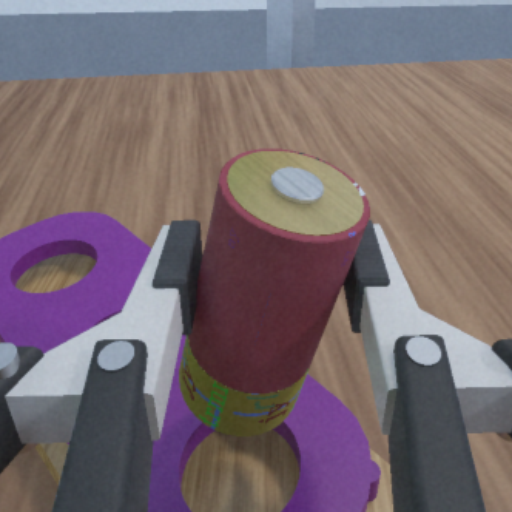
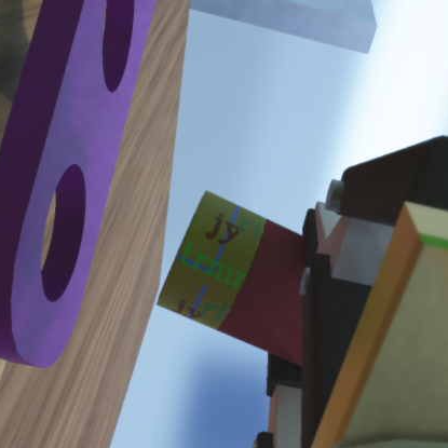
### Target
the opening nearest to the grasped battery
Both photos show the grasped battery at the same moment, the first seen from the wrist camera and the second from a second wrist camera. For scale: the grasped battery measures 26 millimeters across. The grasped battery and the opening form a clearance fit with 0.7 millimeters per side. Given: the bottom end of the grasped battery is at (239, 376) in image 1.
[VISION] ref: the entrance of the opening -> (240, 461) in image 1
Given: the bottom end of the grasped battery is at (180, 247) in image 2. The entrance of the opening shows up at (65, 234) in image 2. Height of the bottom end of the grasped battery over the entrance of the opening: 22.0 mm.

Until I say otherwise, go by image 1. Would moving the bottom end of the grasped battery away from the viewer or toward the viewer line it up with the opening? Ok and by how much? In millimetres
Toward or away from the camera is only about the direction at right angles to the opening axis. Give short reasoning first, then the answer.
Image 1: leading end at (239, 376), opening at (240, 461)
Image 2: leading end at (180, 247), opening at (65, 234)
Let g be the gap along the axis, d the offset away from image 1's camera, and s the offset to the right in image 1
s ≈ 0.6 mm
In image 1 it looks 15.4 mm out along the axis: 0.51 g + 0.86 d = 15.4
In image 2 it looks 22.4 mm out along the axis: 0.97 g + 0.21 d + 0.15 s = 22.4
Solving: g = 21.9 mm, d = 4.9 mm
Answer: 4.9 mm toward
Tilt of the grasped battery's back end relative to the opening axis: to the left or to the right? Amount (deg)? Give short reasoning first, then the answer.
Leading end at (239, 376)
50 mm back along its center line: (296, 188)
If it were straight, that would be at (232, 174)
The difference has a component of 62.9 px to the right
At about 5.92 px/mm, that's 62.9 / 5.92 = 10.6 mm
Its back end leans asin(10.6 / 50) = 12° that way, so its leading end points to the left
Answer: 12° right
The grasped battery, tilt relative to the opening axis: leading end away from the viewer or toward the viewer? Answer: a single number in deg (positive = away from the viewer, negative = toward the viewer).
4
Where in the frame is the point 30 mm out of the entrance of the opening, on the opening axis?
(236, 370)
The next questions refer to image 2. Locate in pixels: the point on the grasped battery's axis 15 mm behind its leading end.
(245, 276)
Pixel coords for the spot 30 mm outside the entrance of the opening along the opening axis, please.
(215, 265)
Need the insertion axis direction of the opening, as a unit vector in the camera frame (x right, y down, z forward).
[-0.97, -0.19, -0.11]
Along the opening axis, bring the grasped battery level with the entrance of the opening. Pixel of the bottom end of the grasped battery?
(73, 224)
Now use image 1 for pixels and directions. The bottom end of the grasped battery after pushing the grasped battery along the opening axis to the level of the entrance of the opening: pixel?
(242, 440)
